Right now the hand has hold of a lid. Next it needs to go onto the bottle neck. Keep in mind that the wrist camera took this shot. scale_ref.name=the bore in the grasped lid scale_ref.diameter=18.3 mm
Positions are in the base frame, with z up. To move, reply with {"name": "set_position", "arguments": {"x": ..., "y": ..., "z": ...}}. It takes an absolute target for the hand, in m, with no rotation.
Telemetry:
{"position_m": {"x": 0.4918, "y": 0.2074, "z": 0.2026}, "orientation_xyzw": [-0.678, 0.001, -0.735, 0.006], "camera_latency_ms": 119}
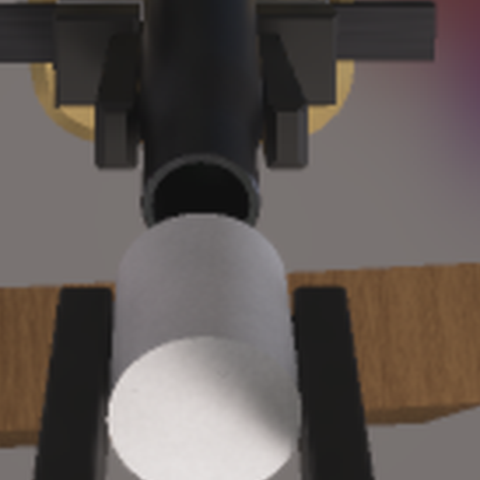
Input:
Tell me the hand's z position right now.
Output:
0.2026 m
